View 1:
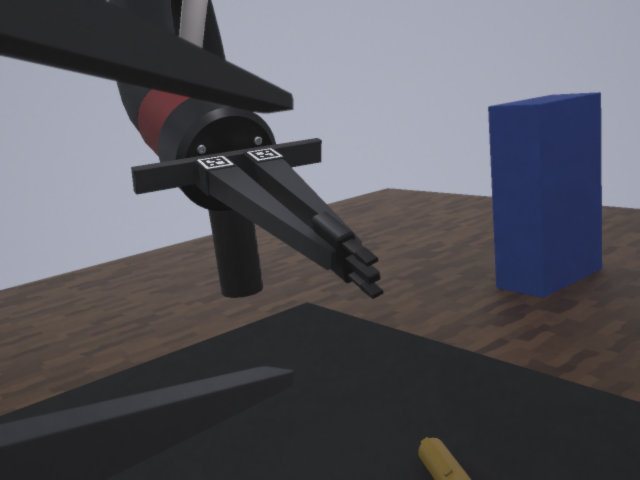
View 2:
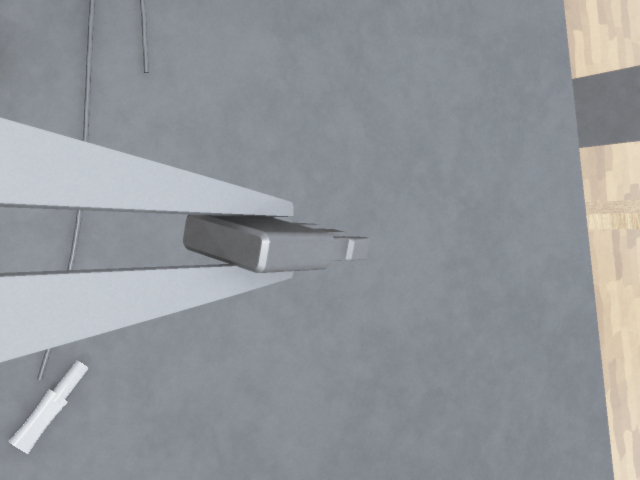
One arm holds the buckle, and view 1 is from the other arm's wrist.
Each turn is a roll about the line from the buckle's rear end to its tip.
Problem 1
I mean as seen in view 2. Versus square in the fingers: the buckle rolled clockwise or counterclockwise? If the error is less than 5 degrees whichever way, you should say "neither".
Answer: Clockwise

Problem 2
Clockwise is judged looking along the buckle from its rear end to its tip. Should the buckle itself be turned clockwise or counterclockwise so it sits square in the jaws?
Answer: Counterclockwise
